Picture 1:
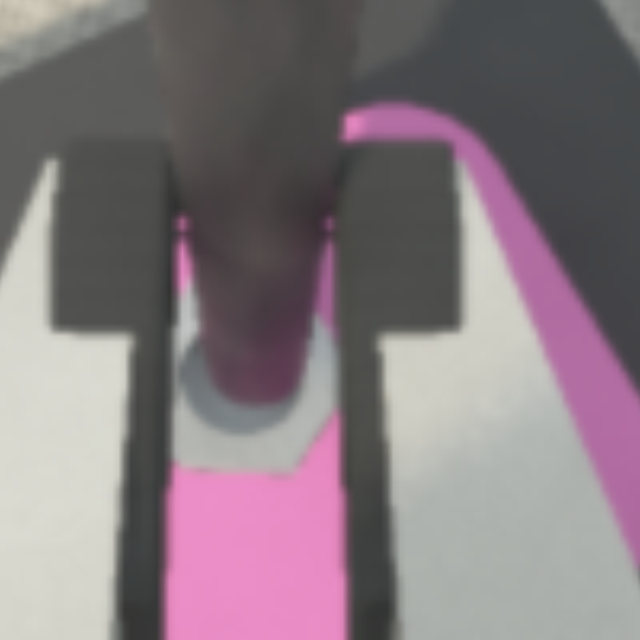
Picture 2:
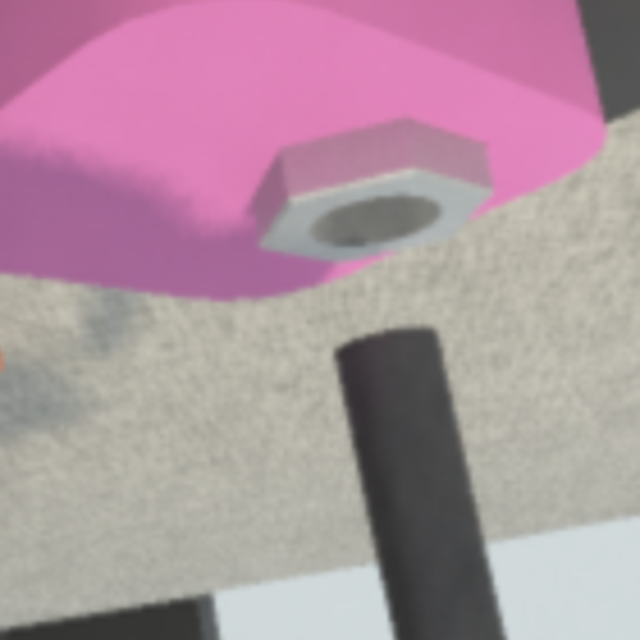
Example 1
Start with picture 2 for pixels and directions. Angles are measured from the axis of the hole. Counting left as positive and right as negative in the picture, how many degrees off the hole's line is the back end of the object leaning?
-1.8°

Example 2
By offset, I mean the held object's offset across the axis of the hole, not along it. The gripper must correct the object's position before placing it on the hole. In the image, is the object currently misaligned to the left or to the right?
To the left
